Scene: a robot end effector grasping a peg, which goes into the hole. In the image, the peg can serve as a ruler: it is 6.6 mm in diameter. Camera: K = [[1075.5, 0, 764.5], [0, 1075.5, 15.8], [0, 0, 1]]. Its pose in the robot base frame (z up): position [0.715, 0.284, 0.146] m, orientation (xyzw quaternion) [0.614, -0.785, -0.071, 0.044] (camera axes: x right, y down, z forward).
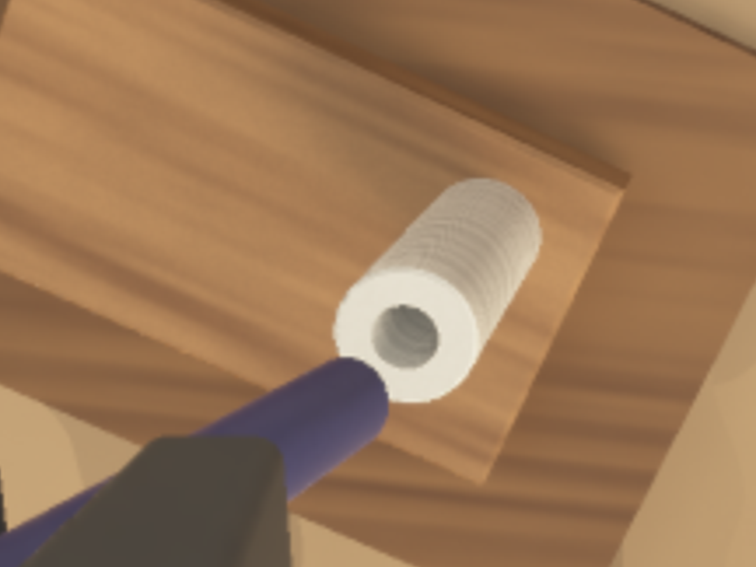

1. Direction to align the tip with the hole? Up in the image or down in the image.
down

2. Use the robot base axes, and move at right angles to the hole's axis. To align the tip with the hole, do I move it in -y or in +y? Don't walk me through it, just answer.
+y

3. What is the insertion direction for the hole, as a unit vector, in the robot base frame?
[0.00, 0.00, -1.00]

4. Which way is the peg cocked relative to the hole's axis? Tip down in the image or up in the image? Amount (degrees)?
down, 12°

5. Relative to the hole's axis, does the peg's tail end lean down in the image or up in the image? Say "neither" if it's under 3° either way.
up

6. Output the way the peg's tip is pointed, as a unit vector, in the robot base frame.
[-0.23, -0.04, -0.97]

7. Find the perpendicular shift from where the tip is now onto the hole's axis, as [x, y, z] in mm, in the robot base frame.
[-8.5, 10.0, 0.0]

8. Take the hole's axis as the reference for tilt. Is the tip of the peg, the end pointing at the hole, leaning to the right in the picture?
Yes

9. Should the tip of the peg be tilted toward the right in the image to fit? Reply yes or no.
no
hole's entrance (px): x=405, y=337
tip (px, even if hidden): x=350, y=399
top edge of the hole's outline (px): x=403, y=305
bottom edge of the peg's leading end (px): x=349, y=435
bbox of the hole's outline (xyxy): [370, 305, 439, 369]
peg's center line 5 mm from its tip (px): x=314, y=422
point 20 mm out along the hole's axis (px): x=323, y=445
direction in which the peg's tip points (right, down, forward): [0.11, 0.05, 0.99]
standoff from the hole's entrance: 31.6 mm
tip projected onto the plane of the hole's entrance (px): x=474, y=239
